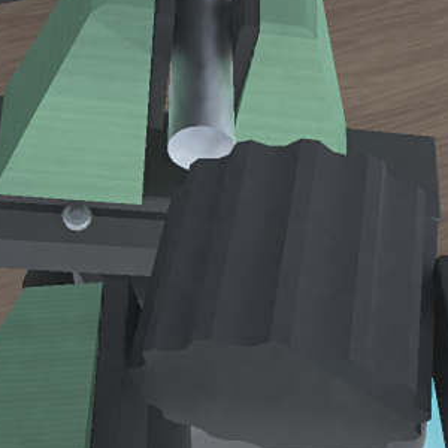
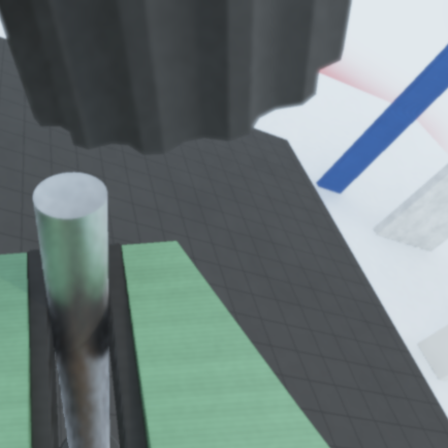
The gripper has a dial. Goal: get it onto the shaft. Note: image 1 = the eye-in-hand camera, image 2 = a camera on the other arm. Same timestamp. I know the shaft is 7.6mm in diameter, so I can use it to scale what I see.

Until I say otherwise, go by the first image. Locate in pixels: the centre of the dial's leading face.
x=301, y=225
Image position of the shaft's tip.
x=201, y=149
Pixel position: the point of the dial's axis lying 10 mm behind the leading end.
x=289, y=312
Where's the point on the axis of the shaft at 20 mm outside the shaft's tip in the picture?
x=201, y=304
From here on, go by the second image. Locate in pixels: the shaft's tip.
x=69, y=194
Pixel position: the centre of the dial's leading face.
x=171, y=54
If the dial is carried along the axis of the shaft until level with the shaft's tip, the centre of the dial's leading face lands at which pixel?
x=162, y=167
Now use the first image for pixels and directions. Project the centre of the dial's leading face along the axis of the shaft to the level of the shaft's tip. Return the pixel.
x=294, y=137
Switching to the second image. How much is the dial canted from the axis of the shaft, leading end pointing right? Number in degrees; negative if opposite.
10.0
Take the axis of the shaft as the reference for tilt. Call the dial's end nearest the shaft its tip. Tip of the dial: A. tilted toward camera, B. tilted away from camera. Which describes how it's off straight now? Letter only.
B
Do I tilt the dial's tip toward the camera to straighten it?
Yes.
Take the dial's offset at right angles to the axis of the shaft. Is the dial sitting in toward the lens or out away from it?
out
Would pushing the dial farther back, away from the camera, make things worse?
Yes
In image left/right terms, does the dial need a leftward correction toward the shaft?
Yes
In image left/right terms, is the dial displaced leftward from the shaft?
No
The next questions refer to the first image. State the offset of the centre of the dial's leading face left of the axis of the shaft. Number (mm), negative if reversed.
-10
